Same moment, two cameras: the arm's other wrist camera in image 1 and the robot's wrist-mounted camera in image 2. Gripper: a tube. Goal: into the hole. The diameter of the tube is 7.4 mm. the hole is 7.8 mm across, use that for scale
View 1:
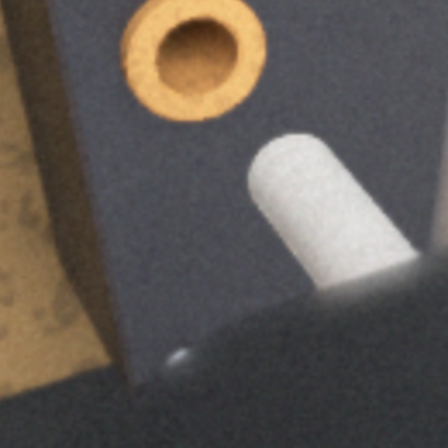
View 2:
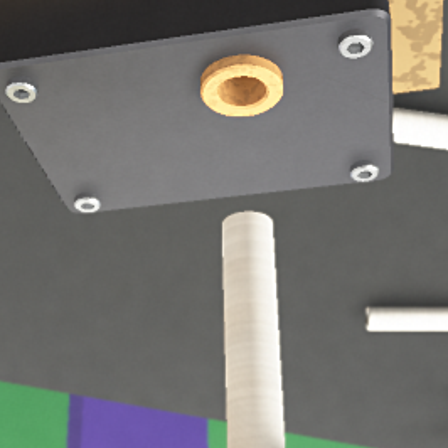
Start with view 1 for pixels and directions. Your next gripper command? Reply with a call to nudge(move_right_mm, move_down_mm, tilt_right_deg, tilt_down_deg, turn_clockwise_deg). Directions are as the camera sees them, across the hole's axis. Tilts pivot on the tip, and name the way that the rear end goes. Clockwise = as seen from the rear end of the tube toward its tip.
nudge(-0.1, 0.0, 0, 0, 0)
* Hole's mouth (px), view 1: (198, 59)
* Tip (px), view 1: (291, 174)
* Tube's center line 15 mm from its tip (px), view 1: (361, 262)
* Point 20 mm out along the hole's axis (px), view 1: (274, 154)
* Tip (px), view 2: (247, 224)
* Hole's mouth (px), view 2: (241, 93)
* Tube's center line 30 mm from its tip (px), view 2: (255, 423)
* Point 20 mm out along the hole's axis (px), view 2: (246, 201)
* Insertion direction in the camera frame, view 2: [0.00, -0.88, 0.47]
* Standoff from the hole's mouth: 23.8 mm
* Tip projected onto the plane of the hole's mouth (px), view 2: (241, 93)
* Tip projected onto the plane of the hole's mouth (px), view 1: (199, 59)
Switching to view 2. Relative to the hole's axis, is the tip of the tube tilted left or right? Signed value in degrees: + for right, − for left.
0
